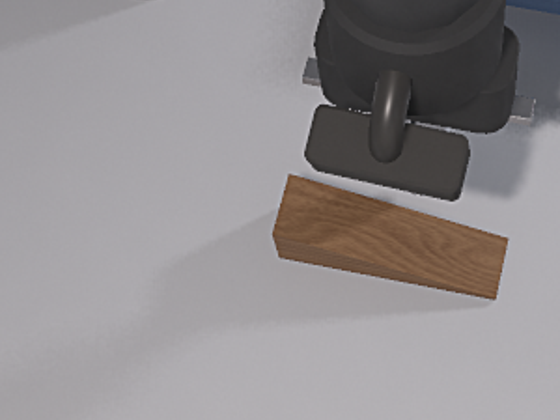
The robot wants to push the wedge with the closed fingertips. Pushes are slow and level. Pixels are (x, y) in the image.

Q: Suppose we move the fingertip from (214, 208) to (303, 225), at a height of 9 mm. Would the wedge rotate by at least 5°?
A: No
